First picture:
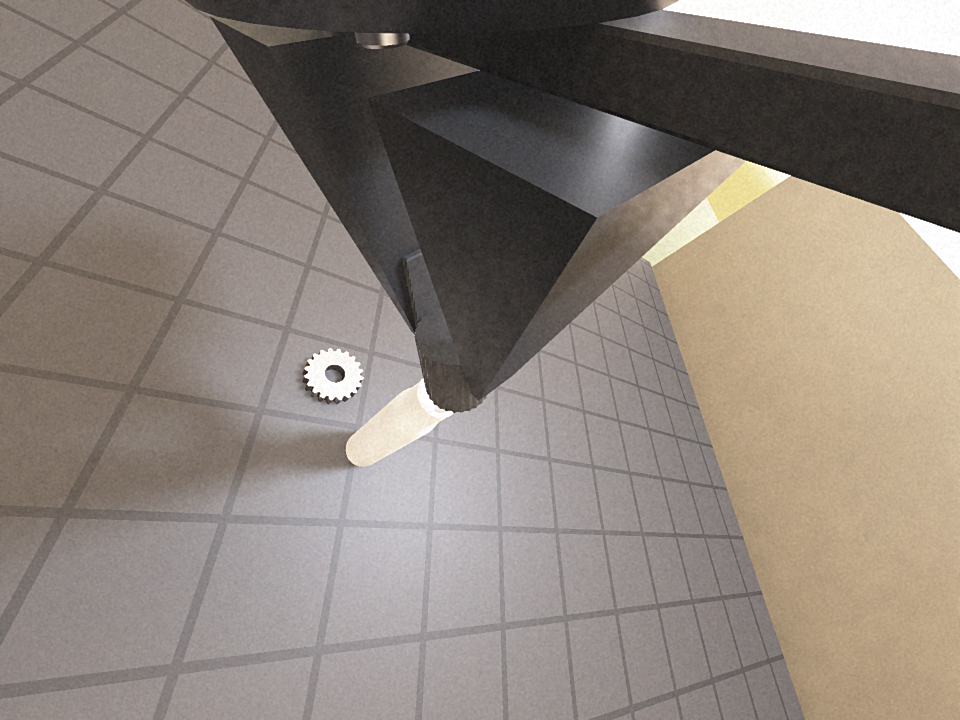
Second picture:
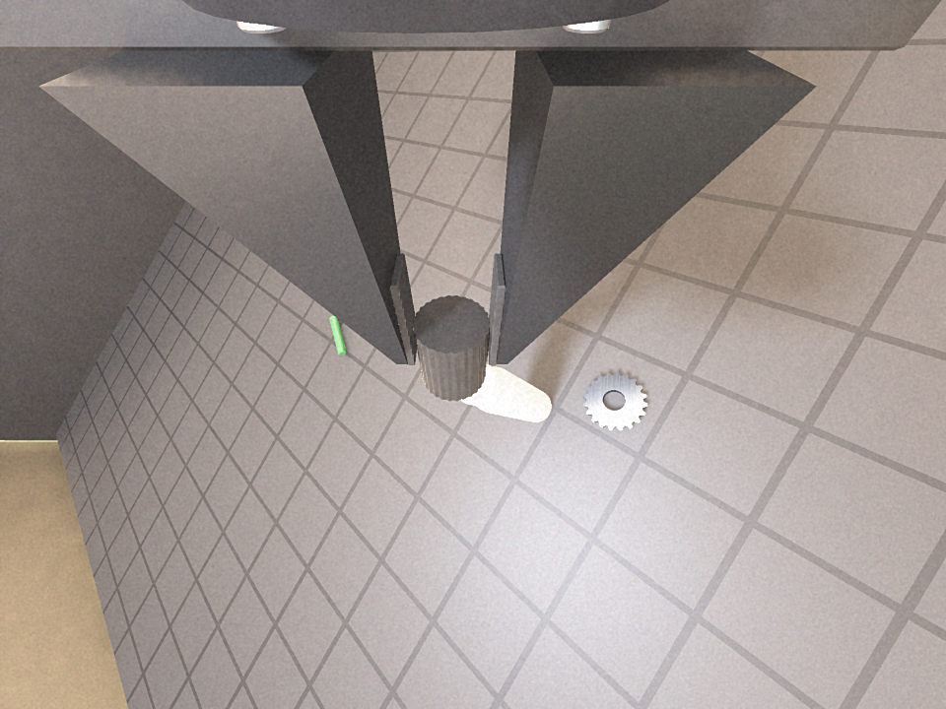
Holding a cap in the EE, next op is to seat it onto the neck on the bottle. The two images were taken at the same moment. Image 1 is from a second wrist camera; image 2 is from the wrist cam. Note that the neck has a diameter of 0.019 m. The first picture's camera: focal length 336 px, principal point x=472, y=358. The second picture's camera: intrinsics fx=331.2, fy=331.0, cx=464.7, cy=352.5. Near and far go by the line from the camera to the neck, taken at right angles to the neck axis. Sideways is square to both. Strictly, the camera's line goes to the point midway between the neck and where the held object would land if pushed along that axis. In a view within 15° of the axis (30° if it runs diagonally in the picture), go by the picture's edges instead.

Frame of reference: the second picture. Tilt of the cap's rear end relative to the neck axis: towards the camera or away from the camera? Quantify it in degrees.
15 degrees towards

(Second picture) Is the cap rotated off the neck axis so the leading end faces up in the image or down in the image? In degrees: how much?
30 degrees down
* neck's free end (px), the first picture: x=438, y=395
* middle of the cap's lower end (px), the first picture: x=457, y=383
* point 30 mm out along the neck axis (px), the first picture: x=478, y=366
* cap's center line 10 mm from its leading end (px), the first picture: x=457, y=368
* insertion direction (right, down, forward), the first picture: [-0.53, 0.41, 0.74]
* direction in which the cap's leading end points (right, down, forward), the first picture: [0.00, 0.60, 0.80]
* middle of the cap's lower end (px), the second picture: x=454, y=373
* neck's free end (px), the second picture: x=473, y=382
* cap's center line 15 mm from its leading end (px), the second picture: x=452, y=349
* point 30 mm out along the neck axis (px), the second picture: x=437, y=368
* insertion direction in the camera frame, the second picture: [0.43, 0.23, 0.87]
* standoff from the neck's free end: 16.4 mm
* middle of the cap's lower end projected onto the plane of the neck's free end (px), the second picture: x=471, y=380
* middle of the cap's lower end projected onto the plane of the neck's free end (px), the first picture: x=437, y=397
